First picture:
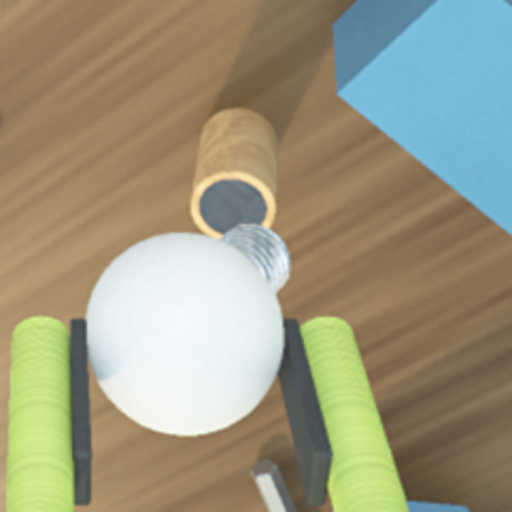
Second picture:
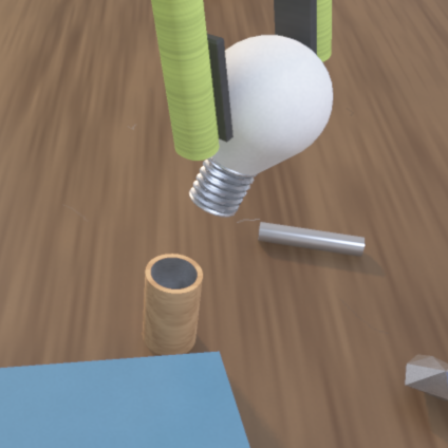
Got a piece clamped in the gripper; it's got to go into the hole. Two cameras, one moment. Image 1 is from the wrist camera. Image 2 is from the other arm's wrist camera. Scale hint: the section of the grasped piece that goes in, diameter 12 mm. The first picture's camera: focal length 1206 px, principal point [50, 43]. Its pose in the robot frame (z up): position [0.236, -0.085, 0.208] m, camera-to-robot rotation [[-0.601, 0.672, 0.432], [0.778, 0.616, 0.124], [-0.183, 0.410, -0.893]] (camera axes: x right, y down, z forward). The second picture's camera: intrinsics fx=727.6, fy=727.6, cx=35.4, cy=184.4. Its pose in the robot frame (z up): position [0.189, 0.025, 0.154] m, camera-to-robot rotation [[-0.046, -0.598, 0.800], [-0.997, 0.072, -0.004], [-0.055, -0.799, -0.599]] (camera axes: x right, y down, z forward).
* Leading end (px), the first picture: [256, 257]
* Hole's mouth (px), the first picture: [232, 207]
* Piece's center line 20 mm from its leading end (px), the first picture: [205, 309]
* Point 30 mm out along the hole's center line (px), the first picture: [223, 303]
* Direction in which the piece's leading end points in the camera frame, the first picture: [0.50, -0.23, 0.83]
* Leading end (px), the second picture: [211, 203]
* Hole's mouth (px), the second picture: [173, 272]
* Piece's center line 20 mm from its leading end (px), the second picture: [249, 130]
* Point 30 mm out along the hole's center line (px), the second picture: [180, 186]
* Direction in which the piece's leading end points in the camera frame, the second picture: [-0.30, 0.82, 0.48]
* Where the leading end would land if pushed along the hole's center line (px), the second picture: [200, 305]
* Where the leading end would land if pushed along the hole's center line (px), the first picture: [261, 150]
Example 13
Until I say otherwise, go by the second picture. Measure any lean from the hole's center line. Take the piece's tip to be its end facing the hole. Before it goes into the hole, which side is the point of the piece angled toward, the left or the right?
It's angled toward the left.
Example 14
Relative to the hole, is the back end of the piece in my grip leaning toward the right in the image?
Yes
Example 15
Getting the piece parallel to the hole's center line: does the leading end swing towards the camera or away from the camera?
Away
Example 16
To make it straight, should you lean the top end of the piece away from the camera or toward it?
toward
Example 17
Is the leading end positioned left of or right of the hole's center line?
Right
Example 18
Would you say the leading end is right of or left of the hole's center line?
Right
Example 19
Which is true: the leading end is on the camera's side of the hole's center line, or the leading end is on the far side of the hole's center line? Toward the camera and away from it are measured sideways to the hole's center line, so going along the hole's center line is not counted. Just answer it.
Camera's side
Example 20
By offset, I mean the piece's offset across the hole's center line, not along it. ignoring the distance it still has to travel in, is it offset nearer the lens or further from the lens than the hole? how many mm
nearer the lens, 11.3 mm
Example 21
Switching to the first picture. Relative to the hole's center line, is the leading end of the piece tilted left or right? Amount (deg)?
20° right
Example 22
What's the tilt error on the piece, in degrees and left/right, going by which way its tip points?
20° right
